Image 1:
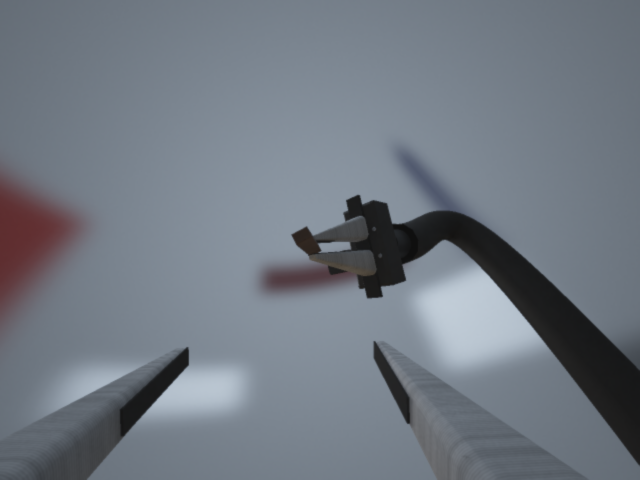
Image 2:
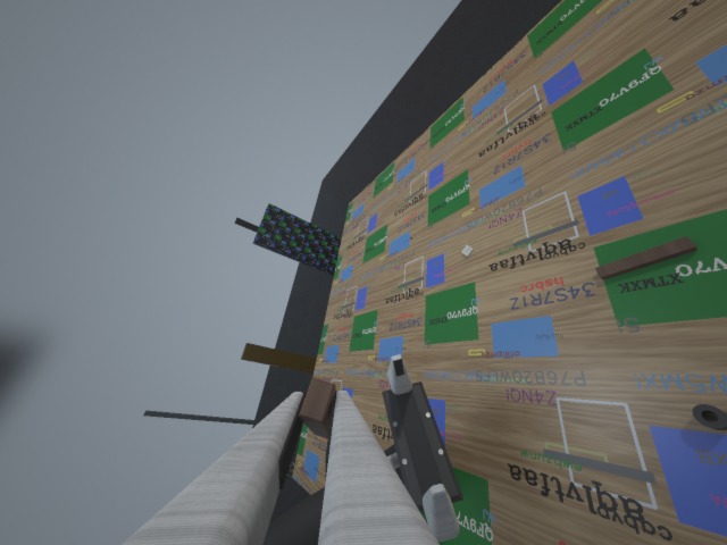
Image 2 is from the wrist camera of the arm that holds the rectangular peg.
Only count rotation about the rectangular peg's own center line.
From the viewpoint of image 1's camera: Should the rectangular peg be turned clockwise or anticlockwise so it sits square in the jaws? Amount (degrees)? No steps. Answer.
Clockwise, 17 degrees

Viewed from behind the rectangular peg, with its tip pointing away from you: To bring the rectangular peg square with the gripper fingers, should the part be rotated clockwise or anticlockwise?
Anticlockwise

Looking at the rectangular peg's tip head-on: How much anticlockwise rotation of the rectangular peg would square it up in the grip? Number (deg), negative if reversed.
-17
